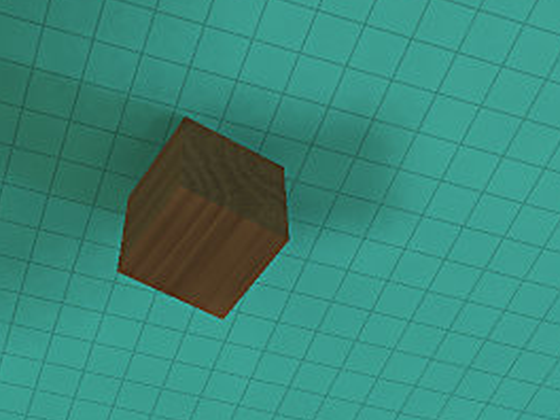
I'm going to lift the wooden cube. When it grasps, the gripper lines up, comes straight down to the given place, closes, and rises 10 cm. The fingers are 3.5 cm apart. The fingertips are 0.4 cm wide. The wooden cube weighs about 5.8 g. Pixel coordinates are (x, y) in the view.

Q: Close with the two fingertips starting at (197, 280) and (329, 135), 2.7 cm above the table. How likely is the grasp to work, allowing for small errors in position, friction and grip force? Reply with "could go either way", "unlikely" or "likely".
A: unlikely
